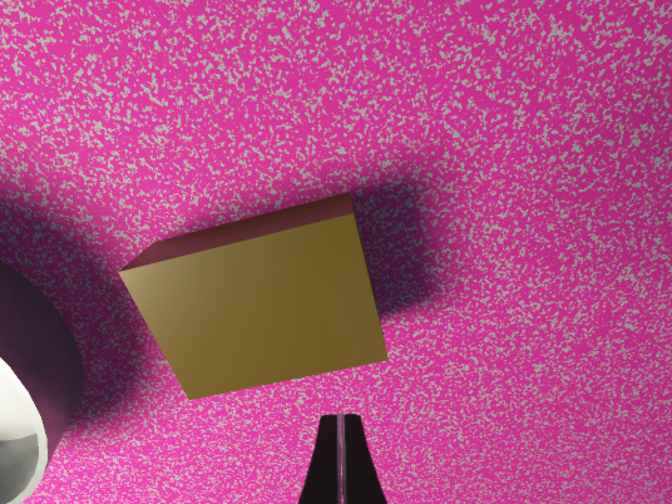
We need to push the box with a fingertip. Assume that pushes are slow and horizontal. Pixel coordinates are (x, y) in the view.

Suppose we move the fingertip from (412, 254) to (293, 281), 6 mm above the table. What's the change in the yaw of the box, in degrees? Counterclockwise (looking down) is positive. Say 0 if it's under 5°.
0

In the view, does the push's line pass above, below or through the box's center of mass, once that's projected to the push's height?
Through it

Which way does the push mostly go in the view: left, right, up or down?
left
